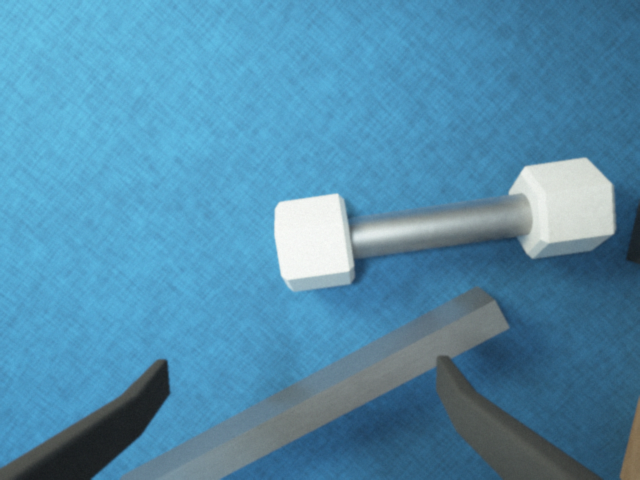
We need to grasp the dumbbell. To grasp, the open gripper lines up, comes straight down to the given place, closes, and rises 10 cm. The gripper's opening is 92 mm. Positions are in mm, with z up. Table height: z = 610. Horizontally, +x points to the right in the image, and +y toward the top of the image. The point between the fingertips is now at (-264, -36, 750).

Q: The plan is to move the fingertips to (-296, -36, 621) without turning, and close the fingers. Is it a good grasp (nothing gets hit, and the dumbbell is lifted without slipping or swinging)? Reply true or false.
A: false
